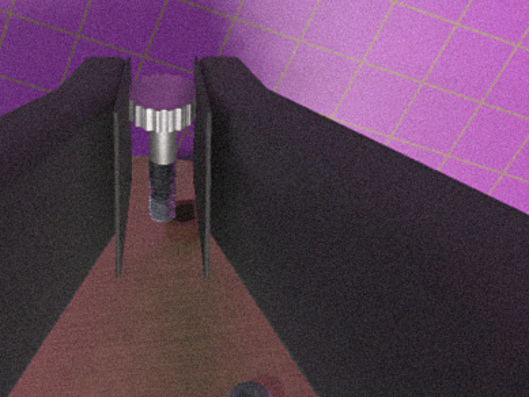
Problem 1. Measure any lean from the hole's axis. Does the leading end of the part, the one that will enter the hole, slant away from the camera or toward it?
away

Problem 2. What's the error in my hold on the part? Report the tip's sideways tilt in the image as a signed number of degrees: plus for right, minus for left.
-7°

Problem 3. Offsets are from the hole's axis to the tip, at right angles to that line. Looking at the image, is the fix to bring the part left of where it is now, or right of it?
The fix is to bring it right.

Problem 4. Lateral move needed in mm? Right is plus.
4.2 mm

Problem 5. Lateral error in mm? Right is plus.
-4.2 mm
